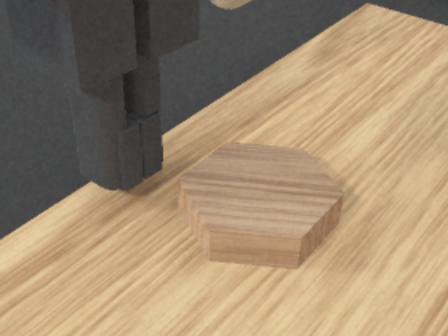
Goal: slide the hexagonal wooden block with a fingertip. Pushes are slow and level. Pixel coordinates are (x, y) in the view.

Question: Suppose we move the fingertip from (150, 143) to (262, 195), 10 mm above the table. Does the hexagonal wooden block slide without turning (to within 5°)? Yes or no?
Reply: Yes
